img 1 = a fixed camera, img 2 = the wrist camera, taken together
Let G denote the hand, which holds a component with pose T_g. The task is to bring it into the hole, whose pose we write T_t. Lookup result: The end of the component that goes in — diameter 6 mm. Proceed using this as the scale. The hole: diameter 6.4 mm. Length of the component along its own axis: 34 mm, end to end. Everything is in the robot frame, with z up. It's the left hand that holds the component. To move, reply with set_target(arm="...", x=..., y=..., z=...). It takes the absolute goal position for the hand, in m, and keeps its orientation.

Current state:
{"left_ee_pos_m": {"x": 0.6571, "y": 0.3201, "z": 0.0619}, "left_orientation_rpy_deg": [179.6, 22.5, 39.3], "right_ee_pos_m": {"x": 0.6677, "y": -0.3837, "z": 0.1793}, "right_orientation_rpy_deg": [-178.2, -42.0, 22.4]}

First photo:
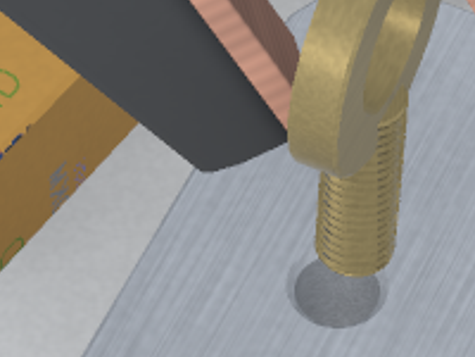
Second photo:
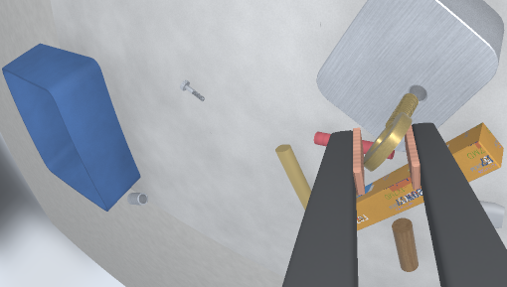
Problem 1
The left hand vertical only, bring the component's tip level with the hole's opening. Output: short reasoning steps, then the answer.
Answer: Now at {"x": 0.6571, "y": 0.3201, "z": 0.0619}
Move by {"x": 0.0000, "y": 0.0000, "z": -0.0041}
x: 0.6571 + 0.0000 = 0.6571
y: 0.3201 + 0.0000 = 0.3201
z: 0.0619 - 0.0041 = 0.0578
Final answer: set_target(arm="left", x=0.6571, y=0.3201, z=0.0578)
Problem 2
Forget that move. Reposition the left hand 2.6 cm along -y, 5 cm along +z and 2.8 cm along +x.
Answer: set_target(arm="left", x=0.6851, y=0.2941, z=0.1119)
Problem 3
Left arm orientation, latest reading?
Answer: [179.6, 22.5, 39.3]
